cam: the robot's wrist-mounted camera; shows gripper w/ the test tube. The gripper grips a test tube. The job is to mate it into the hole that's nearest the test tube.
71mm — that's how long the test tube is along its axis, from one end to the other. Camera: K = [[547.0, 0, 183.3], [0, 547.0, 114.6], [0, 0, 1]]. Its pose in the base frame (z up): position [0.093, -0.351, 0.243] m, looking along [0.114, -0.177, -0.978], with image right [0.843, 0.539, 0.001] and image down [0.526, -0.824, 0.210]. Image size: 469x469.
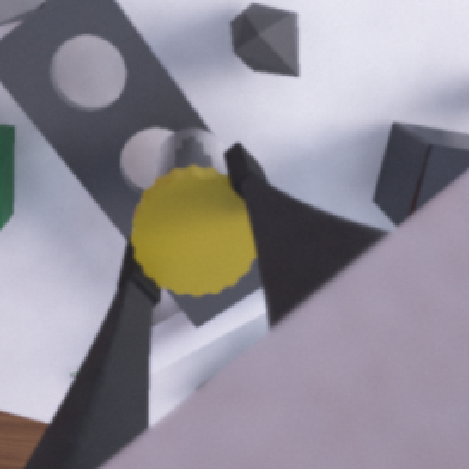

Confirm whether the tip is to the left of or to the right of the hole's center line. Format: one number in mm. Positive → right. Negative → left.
+14
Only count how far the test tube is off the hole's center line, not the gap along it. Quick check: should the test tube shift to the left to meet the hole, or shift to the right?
It should shift to the left.
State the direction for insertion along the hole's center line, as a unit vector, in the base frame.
[0.00, 0.00, -1.00]
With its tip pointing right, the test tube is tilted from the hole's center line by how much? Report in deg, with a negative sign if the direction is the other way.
0
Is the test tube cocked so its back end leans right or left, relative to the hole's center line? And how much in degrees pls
0 deg
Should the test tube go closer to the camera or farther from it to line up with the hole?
Farther
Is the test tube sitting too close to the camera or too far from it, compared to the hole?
Too close
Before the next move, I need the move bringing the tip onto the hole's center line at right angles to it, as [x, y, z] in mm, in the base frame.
[-11.3, -8.6, 0.0]
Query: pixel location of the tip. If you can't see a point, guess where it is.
(191, 162)
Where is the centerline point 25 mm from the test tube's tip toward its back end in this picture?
(192, 182)
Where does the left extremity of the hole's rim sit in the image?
(120, 161)
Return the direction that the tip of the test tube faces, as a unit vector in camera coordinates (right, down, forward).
[0.00, -0.21, 0.98]
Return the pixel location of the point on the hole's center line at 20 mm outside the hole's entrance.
(154, 179)
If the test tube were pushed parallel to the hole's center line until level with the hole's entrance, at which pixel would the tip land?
(191, 161)
